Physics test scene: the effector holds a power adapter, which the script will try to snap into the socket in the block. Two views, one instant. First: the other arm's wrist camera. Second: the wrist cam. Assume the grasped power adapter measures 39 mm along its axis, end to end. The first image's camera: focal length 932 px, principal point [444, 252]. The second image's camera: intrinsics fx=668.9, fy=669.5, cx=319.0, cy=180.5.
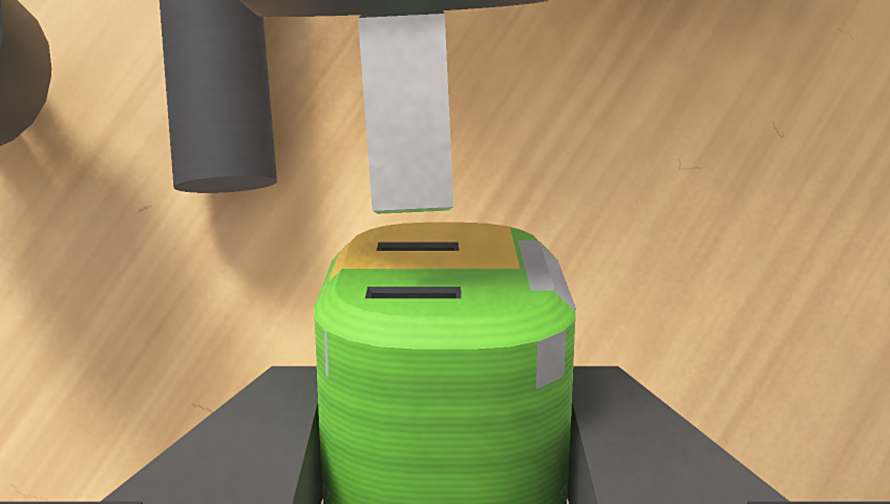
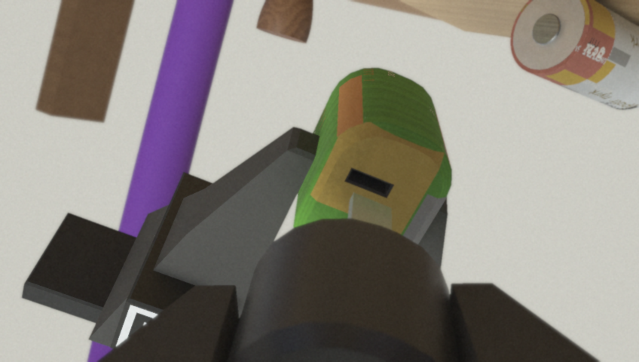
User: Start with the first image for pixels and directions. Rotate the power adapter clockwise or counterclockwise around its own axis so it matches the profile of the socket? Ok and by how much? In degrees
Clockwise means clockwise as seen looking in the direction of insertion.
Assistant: 0°
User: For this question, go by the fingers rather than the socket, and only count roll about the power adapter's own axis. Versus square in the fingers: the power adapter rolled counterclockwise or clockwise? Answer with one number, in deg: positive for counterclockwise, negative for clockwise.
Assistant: -24
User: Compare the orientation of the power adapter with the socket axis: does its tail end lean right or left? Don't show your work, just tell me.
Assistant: left
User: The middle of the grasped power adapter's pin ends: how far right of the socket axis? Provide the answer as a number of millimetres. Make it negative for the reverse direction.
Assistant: 0.0
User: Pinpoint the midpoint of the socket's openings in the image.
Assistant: [416, 267]
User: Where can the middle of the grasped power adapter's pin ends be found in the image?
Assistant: [415, 192]
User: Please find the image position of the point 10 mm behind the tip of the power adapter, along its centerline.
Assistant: [408, 72]
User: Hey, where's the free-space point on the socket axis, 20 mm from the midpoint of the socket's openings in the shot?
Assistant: [413, 30]
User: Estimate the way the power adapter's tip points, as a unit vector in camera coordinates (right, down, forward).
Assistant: [0.05, 0.95, 0.29]
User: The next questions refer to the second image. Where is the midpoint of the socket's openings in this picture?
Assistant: [353, 213]
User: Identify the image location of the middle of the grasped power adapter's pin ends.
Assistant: [353, 234]
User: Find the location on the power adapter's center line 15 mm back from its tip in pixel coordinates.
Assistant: [348, 293]
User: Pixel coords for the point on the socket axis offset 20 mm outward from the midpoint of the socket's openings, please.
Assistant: [352, 289]
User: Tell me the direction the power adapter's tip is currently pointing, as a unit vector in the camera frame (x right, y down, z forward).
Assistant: [0.09, -0.47, 0.88]
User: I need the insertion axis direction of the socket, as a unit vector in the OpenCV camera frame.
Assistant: [0.04, -0.49, 0.87]
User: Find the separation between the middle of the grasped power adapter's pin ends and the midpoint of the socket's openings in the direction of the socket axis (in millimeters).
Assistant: 6.6
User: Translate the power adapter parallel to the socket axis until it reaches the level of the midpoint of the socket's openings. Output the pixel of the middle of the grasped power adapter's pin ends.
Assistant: [353, 212]
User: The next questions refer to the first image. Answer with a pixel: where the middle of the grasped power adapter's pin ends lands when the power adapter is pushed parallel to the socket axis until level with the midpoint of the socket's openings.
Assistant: [416, 266]
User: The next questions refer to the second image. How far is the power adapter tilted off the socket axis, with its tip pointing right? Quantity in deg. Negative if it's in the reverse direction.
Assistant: 2
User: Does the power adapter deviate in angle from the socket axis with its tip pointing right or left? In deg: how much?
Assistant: 2° right
